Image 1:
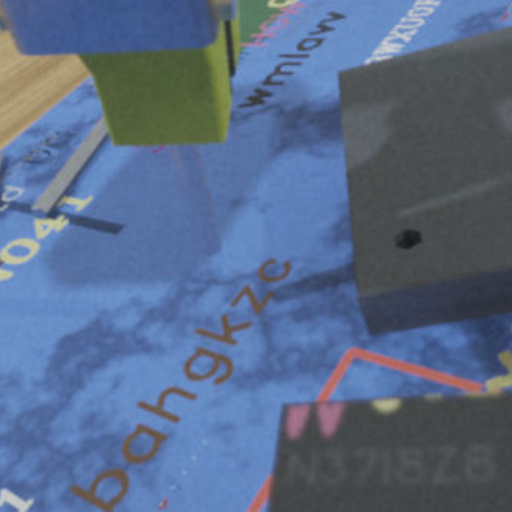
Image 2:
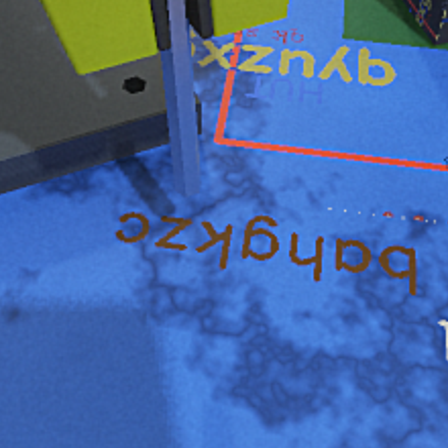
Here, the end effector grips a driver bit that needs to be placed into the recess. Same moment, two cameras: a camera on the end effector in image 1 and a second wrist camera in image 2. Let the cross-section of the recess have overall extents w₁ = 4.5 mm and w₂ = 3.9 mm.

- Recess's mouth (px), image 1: (407, 239)
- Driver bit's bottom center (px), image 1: (210, 249)
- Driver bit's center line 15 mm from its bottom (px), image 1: (189, 168)
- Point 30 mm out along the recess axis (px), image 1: (363, 56)
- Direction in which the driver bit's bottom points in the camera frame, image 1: [0.16, 0.76, 0.63]
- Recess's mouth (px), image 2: (134, 84)
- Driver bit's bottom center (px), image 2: (188, 188)
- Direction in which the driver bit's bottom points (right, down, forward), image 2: [0.02, 0.74, 0.68]
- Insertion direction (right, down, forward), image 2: [-0.03, 0.63, 0.77]
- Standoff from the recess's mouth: 5.1 mm
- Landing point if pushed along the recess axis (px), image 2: (189, 208)
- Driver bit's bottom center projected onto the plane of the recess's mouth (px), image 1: (221, 272)

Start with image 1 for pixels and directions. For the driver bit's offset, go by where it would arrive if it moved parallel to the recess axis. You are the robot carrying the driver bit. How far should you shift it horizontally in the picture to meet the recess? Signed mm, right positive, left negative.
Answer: +28.0 mm

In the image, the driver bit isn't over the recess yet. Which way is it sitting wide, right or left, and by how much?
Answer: Left, 28.0 mm

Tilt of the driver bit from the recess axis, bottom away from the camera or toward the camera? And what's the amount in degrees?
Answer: Away, 2°

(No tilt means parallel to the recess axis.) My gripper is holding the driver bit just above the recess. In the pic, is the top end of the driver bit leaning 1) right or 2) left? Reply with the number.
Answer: 1

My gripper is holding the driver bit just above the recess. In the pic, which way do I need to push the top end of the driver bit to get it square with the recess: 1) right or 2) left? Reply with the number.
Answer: 2

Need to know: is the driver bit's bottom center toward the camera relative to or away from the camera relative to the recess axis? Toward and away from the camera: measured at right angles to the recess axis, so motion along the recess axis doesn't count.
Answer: Away

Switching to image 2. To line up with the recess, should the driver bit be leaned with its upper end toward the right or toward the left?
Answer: Its upper end should be leaned toward the right.

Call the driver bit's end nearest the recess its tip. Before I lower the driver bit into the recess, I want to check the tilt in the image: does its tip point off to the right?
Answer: Yes
